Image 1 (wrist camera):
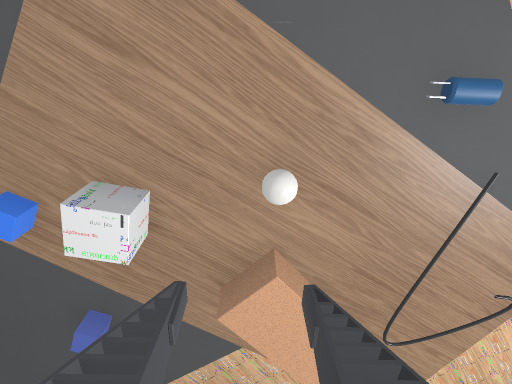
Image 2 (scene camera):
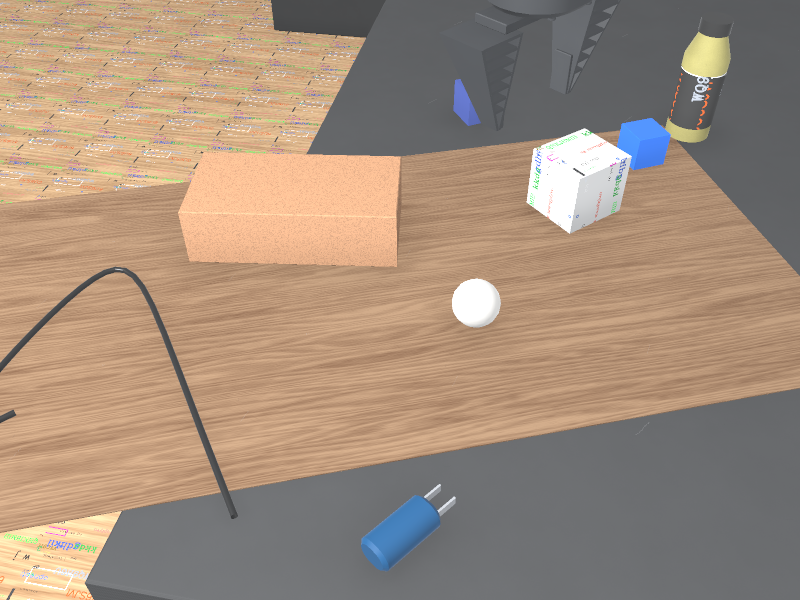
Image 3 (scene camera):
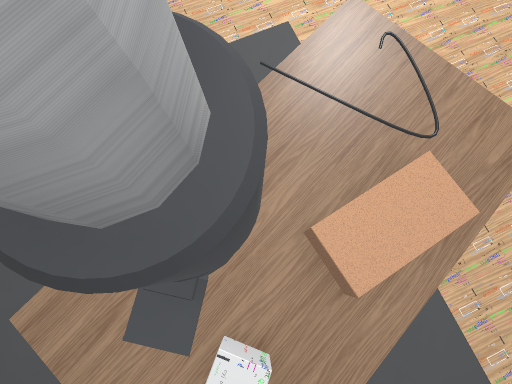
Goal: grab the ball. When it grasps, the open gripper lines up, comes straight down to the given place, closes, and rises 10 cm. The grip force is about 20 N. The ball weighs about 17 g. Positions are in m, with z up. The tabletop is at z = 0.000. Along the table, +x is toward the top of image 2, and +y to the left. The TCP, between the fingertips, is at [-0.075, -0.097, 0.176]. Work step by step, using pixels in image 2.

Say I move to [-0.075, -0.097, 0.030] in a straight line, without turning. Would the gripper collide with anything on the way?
Path of the gripper's tip: [527, 107] to [507, 274]
Height above the table: 0.176 m to 0.030 m
After 0.139 m, a finger hits the ball at [479, 286].
Answer: Yes
